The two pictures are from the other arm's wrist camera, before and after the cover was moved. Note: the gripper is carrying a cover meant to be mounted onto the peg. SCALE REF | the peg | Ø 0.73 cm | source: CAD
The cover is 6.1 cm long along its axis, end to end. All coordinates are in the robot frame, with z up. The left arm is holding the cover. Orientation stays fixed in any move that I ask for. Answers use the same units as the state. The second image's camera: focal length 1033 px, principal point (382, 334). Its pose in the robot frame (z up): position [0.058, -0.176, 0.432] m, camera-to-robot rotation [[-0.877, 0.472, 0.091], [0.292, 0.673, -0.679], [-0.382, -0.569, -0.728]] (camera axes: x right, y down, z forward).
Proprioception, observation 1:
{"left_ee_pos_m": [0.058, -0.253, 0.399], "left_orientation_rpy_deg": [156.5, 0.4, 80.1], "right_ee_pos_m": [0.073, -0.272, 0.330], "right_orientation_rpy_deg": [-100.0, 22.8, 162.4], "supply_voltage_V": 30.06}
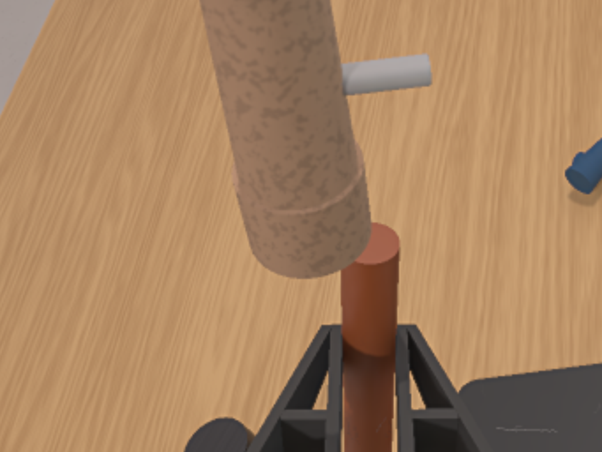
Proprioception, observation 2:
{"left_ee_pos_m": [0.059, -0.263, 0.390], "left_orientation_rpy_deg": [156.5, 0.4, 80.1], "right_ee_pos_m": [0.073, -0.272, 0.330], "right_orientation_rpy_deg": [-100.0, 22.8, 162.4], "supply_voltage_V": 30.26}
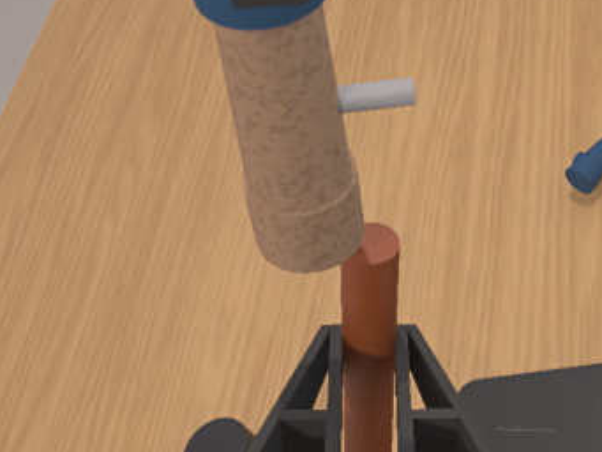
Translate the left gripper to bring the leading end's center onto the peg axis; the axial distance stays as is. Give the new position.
[0.052, -0.263, 0.387]

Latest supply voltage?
30.26 V
